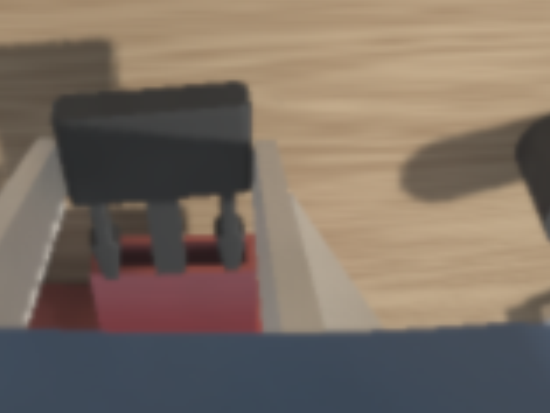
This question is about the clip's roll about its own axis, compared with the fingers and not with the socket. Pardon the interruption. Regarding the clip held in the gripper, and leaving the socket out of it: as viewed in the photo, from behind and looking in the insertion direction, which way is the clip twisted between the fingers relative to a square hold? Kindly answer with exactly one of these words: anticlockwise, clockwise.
anticlockwise

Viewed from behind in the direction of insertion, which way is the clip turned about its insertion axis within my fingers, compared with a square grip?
Anticlockwise

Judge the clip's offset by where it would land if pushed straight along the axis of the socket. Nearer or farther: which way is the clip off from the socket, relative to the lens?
Nearer

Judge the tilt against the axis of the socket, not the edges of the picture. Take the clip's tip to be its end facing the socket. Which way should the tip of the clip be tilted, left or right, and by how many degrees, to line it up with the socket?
Left, 2.0 degrees
